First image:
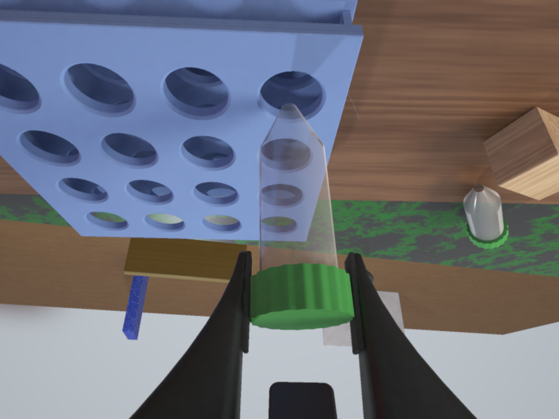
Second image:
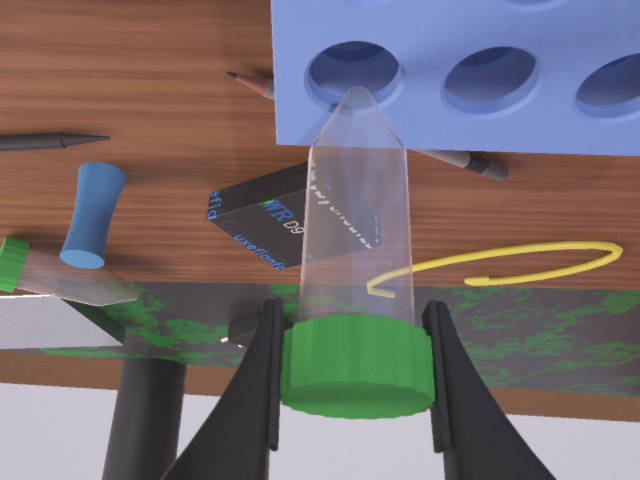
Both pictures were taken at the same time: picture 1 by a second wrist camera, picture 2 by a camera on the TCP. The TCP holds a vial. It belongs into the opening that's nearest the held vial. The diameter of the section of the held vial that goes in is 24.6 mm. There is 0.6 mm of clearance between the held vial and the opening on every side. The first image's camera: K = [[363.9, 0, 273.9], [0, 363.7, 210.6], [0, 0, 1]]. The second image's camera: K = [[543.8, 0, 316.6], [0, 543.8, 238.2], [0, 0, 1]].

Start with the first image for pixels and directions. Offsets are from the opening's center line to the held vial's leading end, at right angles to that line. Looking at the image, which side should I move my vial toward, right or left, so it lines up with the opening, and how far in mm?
Right, 0.9 mm
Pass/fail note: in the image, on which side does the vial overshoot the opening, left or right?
Left
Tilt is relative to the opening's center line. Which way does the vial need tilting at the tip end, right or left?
Right
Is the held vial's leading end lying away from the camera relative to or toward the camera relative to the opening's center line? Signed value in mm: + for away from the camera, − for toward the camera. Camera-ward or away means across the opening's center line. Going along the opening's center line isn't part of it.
0.2
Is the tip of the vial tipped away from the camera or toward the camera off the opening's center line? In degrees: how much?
1° toward
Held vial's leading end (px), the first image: [289, 108]
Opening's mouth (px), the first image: [291, 99]
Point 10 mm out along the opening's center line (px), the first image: [291, 117]
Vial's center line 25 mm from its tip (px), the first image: [292, 159]
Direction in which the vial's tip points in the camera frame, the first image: [-0.03, -0.88, 0.47]
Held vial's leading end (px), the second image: [357, 94]
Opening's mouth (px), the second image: [354, 81]
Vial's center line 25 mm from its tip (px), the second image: [357, 167]
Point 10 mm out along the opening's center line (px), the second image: [355, 108]
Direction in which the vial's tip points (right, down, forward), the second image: [0.04, -0.86, 0.50]
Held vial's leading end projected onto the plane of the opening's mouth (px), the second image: [357, 80]
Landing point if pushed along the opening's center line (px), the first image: [288, 99]
